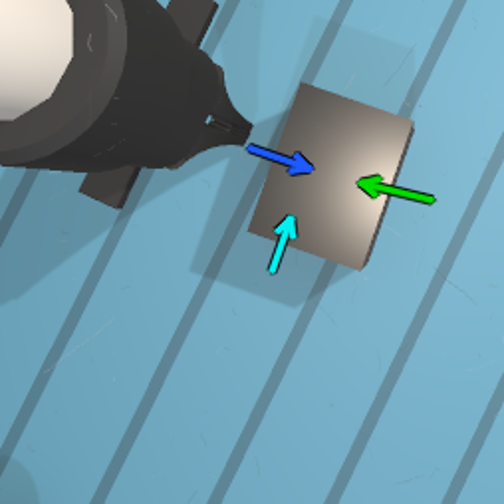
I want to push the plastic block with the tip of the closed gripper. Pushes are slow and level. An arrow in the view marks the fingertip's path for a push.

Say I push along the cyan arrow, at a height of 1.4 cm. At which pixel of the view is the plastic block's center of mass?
(336, 177)

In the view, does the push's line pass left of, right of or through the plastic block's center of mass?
Left of it

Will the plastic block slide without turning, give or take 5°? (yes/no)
no
